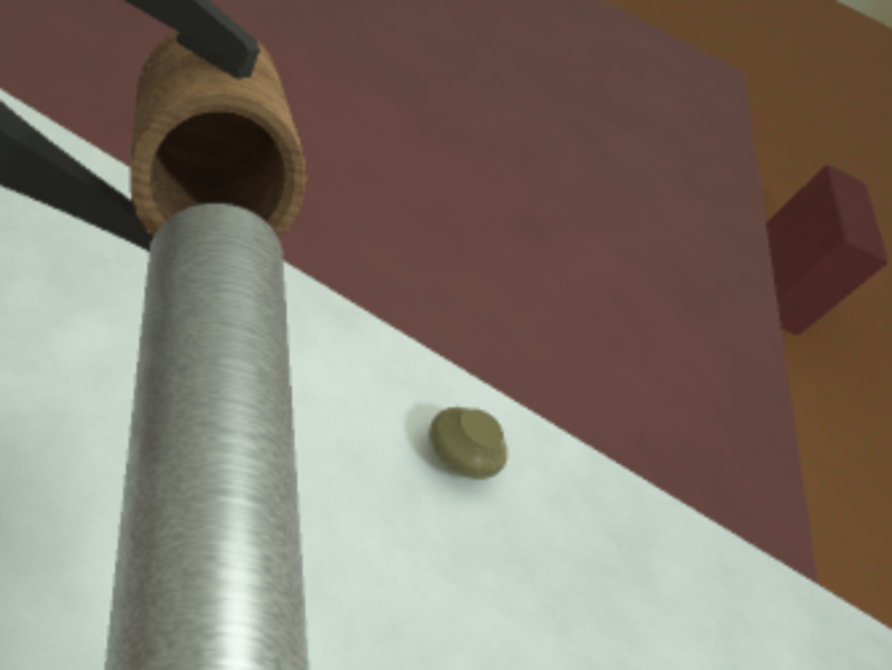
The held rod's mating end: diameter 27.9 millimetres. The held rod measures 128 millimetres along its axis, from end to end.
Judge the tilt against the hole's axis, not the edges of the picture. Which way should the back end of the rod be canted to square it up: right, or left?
It should be canted right.
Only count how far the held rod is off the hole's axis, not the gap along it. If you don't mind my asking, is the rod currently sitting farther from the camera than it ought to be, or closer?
farther
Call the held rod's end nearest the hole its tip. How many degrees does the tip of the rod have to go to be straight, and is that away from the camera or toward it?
8°, away from the camera
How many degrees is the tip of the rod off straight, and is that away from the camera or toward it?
8°, toward the camera
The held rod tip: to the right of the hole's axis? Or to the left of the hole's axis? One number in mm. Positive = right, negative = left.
-2.0
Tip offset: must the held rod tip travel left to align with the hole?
no
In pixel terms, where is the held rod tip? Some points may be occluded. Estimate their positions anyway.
x=216, y=256
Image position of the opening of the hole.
x=218, y=184
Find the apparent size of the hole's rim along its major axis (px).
136
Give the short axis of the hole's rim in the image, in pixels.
131
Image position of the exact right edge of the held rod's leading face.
x=273, y=253
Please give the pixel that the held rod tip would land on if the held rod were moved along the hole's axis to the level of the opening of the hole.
x=213, y=223
